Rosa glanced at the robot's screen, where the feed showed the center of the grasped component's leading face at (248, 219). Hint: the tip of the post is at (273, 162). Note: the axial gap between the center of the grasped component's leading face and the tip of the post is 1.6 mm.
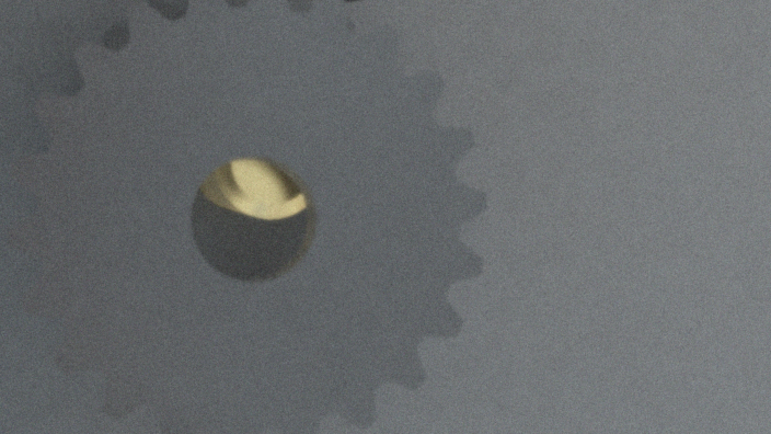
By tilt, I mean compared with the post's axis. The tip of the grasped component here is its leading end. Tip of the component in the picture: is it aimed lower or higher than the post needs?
lower

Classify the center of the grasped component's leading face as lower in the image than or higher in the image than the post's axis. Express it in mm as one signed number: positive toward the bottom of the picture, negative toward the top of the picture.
5

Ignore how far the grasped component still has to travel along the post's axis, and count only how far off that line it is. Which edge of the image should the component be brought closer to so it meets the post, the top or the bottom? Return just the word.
top

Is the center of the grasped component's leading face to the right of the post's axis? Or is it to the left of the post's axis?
left

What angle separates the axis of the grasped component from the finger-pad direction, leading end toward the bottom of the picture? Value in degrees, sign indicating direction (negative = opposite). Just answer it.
0
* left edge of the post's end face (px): (231, 162)
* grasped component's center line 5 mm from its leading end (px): (252, 219)
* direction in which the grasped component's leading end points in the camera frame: [-0.16, -0.01, 0.99]
